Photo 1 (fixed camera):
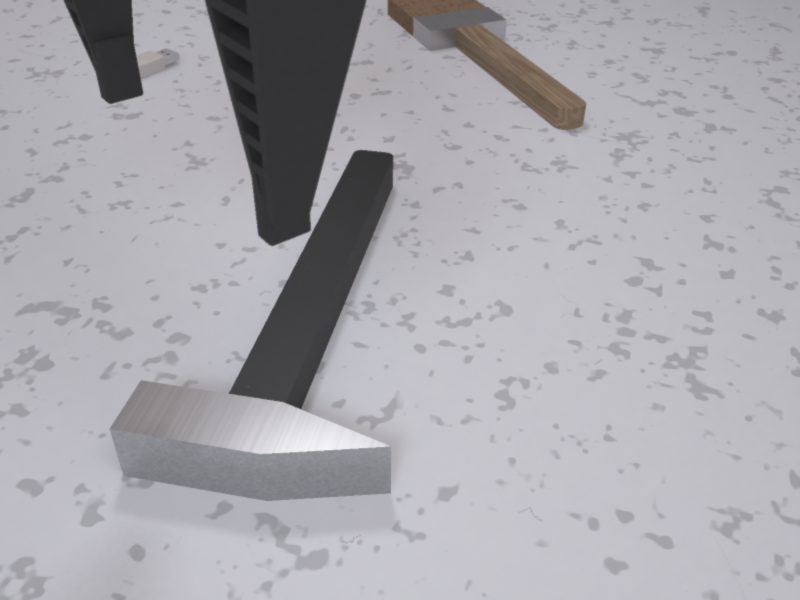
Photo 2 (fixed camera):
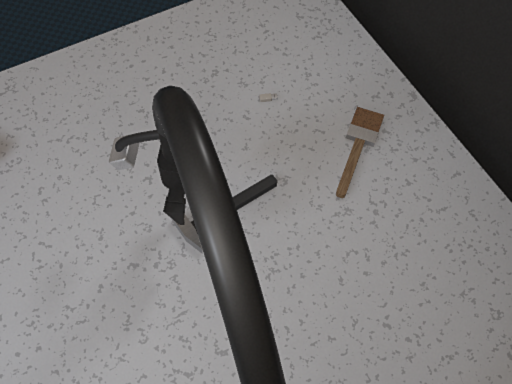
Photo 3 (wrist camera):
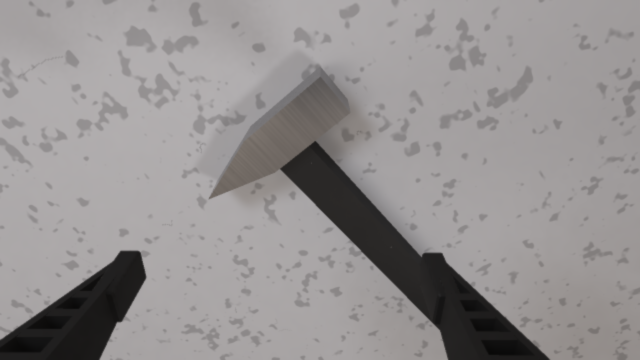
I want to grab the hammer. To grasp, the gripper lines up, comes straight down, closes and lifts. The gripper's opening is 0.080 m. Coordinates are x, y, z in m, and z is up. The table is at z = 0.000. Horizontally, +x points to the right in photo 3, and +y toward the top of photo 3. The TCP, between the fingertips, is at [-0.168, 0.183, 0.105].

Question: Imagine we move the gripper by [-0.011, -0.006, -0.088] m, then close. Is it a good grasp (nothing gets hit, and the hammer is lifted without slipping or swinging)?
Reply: Yes

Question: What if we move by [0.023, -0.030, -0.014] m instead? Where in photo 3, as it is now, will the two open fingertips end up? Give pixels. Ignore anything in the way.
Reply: [241, 305] and [466, 307]

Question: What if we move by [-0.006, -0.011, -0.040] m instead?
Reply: [174, 221] and [380, 223]

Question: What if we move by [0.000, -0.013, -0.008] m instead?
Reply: [161, 279] and [410, 281]

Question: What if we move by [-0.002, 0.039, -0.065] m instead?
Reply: [183, 75] and [389, 77]

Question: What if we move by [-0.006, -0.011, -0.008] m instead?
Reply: [140, 274] and [390, 276]

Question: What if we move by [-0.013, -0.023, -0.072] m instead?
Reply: [184, 204] and [353, 205]

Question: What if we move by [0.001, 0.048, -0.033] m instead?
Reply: [158, 72] and [418, 74]
